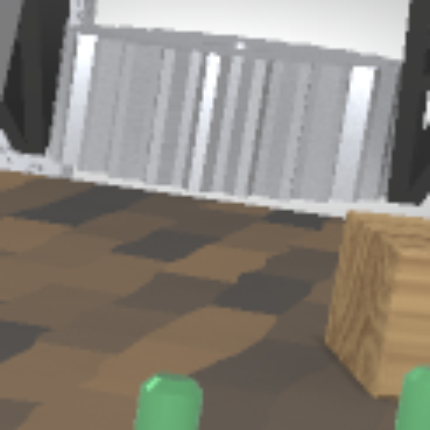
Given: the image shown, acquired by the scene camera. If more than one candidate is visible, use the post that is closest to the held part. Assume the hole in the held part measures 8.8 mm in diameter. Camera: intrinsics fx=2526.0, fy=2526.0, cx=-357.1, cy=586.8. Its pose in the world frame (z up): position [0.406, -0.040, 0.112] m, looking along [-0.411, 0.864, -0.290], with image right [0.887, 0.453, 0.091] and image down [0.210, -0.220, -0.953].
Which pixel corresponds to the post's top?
(173,377)
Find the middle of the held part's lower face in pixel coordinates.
(216,174)
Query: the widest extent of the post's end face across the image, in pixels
38 px
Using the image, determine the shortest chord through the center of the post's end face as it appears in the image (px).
7 px
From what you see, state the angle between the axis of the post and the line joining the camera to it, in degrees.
79°
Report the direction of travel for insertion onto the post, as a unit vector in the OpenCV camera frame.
[-0.09, 0.95, 0.29]
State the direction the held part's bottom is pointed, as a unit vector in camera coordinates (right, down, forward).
[-0.09, 0.95, 0.29]
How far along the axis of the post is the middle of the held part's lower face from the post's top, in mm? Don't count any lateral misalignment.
26.8 mm
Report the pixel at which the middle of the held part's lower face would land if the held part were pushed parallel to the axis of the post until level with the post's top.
(184,379)
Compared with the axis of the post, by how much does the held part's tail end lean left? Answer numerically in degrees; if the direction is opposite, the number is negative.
0
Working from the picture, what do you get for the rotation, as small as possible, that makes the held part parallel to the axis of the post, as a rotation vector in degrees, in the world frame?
[0, 0, 0]
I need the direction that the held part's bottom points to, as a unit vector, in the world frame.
[0.00, 0.00, -1.00]
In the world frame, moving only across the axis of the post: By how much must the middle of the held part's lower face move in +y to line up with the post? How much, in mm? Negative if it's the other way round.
0.6
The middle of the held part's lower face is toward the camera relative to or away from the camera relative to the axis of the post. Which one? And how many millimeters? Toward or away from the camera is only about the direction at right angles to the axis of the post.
Can't tell exactly from this view: probably between 5.0 mm toward and 6.0 mm away. A closer look or another angle would help.
